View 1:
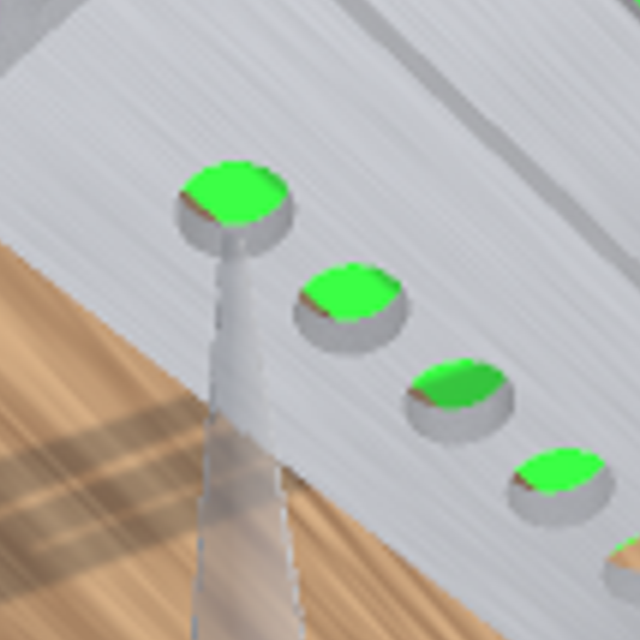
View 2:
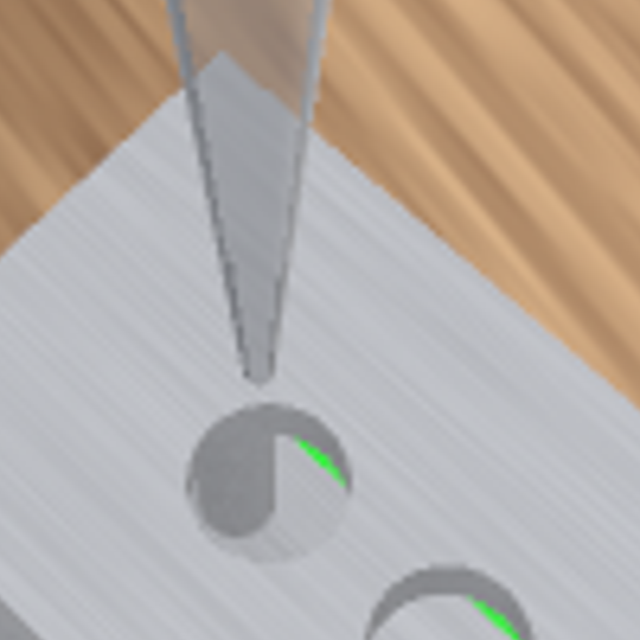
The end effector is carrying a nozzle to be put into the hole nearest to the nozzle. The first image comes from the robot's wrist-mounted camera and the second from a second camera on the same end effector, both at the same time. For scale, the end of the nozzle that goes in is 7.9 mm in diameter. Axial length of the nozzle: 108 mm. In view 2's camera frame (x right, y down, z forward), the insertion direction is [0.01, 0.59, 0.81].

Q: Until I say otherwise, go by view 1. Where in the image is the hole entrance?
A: (234, 211)
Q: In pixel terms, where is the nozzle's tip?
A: (233, 242)
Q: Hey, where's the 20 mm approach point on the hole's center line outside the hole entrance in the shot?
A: (242, 398)
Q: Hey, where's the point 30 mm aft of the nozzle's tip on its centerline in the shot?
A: (244, 554)
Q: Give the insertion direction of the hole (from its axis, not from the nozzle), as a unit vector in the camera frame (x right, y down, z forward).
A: [0.00, -0.73, 0.68]
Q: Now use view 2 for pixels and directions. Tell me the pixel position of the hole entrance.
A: (269, 482)
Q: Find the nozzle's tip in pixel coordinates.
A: (258, 370)
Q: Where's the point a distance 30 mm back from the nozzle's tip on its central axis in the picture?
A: (250, 90)
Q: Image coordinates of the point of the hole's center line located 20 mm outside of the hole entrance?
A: (265, 322)
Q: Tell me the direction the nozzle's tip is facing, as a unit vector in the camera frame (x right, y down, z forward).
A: [0.01, 0.59, 0.81]
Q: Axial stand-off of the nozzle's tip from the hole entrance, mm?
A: 7.4 mm
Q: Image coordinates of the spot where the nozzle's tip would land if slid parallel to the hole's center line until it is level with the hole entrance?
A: (260, 427)
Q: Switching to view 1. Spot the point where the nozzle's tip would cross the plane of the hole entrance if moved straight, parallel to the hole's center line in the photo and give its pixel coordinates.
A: (230, 176)
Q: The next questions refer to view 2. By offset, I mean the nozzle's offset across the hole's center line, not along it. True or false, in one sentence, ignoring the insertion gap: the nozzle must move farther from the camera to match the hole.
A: False, it must not move farther from the camera.
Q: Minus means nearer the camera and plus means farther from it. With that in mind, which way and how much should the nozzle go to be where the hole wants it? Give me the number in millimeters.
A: -2.9 mm
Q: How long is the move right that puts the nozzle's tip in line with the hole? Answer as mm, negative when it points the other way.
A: 0.4
